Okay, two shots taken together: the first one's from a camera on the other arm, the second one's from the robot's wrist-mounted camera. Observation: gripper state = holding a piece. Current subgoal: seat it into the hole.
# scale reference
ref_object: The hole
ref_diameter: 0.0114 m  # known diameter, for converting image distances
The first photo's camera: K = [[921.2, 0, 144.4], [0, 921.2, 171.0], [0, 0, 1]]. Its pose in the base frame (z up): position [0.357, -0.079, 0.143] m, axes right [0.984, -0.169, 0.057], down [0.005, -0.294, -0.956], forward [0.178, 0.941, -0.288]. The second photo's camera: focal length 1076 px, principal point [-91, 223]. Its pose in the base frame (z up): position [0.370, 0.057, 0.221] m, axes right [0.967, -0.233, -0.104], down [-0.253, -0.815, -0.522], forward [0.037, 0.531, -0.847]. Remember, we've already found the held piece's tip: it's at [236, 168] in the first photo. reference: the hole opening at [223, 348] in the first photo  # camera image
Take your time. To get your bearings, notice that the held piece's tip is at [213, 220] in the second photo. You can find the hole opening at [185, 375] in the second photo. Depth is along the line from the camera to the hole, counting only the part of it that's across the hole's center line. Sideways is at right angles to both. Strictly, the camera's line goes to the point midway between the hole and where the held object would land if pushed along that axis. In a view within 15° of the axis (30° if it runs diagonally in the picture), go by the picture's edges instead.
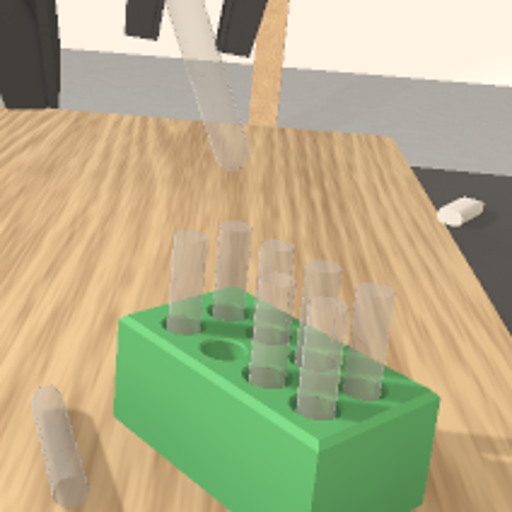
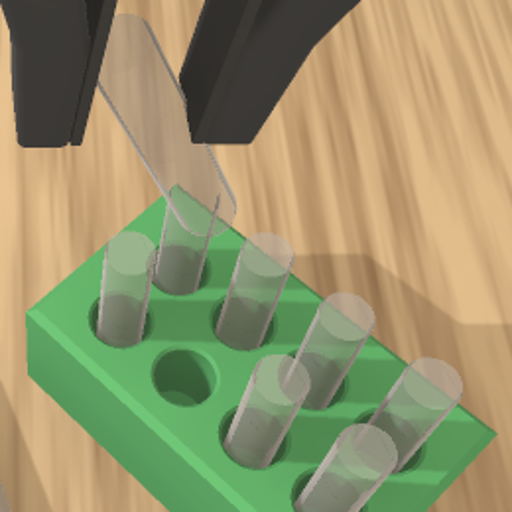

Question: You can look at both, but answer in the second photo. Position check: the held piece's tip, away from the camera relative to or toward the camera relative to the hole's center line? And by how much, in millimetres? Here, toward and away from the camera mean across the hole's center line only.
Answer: away, 4 mm
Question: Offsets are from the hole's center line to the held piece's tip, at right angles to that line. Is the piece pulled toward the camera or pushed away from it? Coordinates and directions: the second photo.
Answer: pushed
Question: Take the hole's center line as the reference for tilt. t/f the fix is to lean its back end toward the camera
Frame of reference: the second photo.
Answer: false
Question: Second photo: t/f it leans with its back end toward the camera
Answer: true
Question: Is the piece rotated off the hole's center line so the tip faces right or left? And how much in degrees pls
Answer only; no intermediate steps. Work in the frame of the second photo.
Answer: right, 20°
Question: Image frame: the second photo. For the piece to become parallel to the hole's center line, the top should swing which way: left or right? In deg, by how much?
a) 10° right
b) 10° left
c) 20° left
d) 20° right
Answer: d
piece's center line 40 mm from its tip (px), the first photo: [188, 14]
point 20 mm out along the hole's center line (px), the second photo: [198, 328]
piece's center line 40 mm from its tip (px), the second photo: [132, 74]
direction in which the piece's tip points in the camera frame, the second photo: [0.46, 0.44, 0.77]
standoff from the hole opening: 47 mm
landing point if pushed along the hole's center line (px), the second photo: [179, 351]
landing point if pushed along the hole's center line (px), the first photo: [221, 340]
